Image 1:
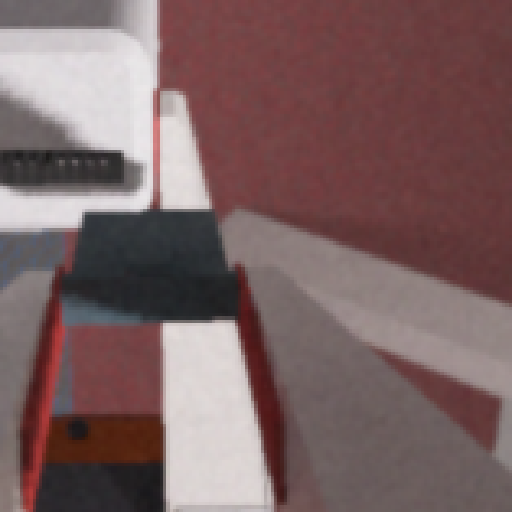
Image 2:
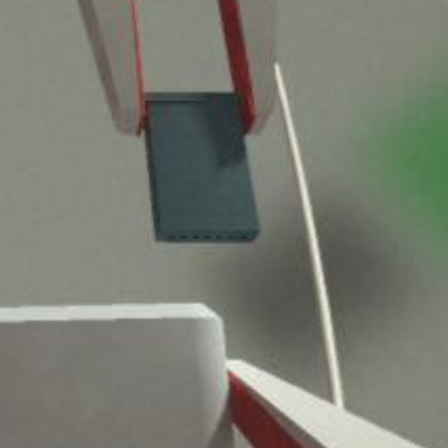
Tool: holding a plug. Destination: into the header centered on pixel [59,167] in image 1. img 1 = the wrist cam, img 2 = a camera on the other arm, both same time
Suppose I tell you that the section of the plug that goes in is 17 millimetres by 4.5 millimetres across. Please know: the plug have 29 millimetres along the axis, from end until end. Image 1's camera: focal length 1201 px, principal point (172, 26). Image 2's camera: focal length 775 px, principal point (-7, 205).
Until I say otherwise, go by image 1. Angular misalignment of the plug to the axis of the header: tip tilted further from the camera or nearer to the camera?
further
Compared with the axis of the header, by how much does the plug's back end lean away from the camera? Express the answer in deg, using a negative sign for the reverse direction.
-12
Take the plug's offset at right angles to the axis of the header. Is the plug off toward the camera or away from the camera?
away from the camera
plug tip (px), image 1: (148, 226)
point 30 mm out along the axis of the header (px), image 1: (36, 281)
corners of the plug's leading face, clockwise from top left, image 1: (81, 210), (215, 207), (215, 241), (82, 244)
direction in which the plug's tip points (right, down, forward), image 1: [-0.02, -0.10, 0.99]
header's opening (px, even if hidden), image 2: (136, 311)
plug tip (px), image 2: (207, 237)
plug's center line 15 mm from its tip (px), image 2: (196, 162)
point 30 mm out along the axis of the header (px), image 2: (124, 144)
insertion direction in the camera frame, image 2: [0.02, 0.96, -0.27]
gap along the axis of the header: 11.9 mm
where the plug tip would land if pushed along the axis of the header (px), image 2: (214, 307)
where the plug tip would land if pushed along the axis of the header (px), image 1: (150, 184)
